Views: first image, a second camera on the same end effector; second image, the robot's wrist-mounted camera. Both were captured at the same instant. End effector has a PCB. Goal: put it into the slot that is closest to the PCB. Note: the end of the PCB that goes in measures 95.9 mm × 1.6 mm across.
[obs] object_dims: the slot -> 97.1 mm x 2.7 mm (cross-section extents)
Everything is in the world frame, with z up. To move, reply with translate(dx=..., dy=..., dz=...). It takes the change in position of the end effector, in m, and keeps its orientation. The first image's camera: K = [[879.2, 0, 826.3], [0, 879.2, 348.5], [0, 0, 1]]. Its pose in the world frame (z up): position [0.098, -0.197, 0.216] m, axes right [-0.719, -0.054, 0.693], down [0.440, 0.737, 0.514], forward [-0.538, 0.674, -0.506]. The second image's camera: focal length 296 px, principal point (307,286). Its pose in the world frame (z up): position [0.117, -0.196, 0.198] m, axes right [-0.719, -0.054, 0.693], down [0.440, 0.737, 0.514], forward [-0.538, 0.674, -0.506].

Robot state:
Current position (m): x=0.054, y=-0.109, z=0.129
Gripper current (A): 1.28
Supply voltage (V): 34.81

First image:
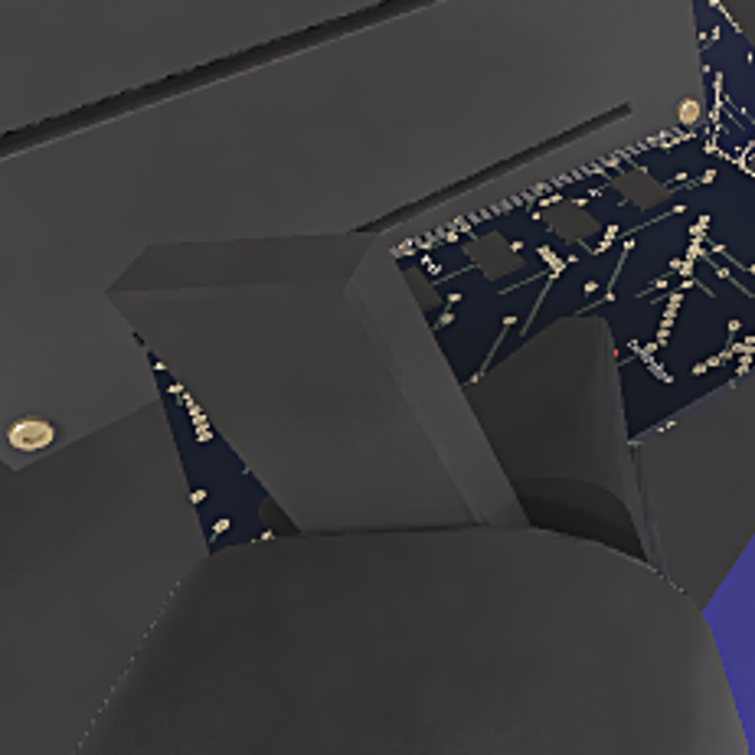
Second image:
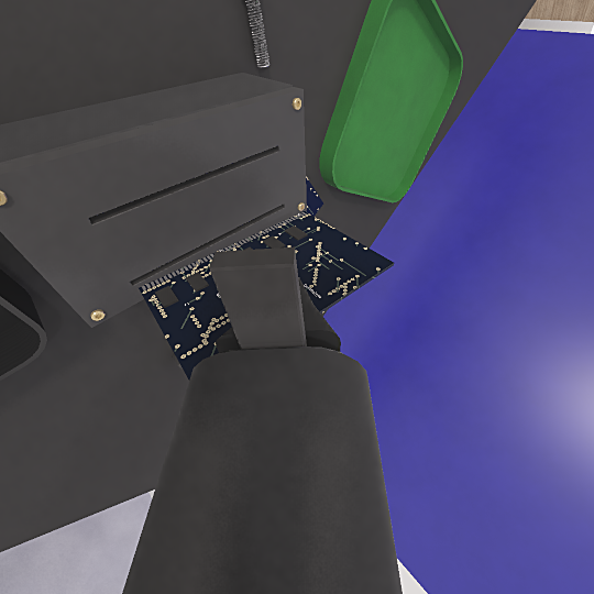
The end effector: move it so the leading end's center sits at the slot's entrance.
translate(dx=0.000, dy=0.004, dz=-0.015)
